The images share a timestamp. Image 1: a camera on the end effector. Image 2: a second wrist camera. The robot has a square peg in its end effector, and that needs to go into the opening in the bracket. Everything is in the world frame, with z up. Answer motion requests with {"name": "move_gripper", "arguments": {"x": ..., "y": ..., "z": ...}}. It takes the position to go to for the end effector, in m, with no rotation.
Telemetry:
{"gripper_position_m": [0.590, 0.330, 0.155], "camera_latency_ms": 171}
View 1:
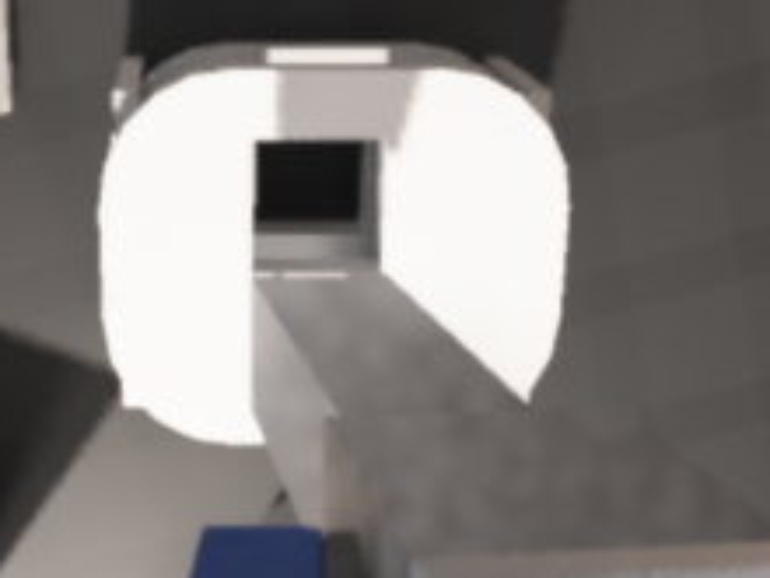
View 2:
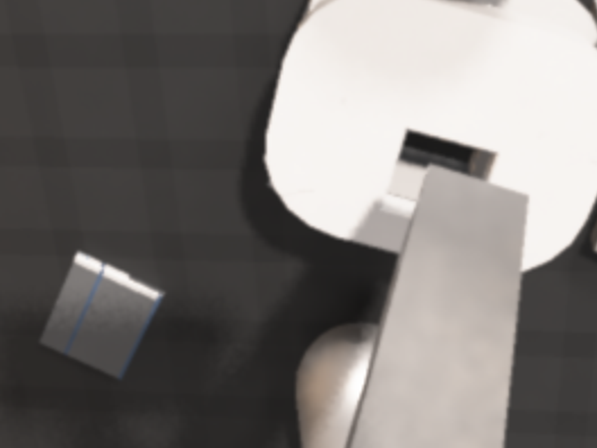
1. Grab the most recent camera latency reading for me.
171 ms
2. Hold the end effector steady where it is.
{"name": "move_gripper", "arguments": {"x": 0.590, "y": 0.330, "z": 0.155}}
